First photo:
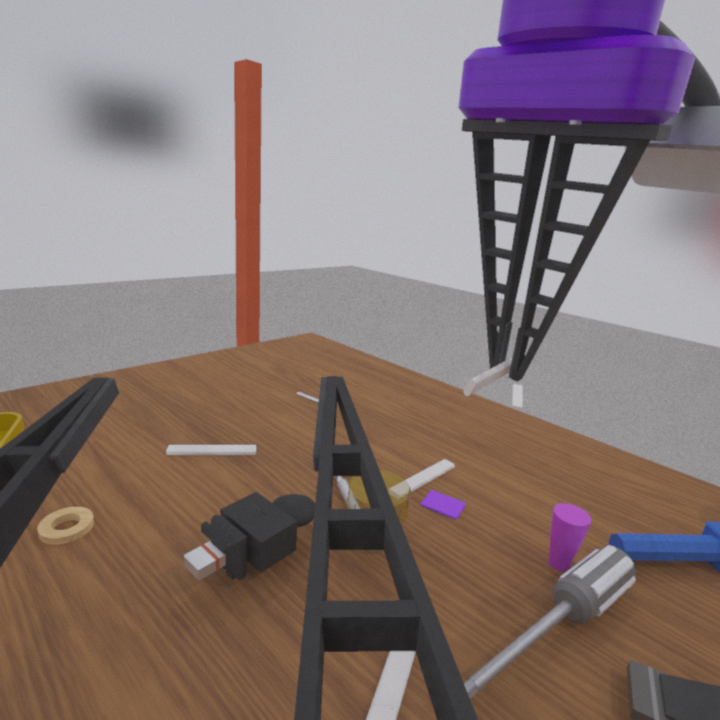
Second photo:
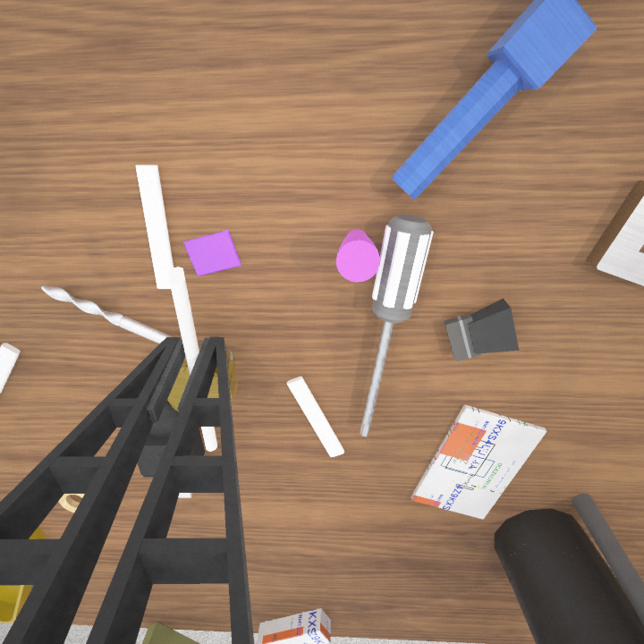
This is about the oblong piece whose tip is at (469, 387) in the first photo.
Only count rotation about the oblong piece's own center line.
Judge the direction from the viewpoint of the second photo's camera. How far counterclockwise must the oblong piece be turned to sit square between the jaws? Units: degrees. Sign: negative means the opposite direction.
-19.0
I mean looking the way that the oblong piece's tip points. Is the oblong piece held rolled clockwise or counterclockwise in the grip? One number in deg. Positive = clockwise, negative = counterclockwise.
-19.0
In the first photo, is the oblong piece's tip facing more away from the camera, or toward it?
toward
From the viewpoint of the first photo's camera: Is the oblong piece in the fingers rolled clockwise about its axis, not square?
yes
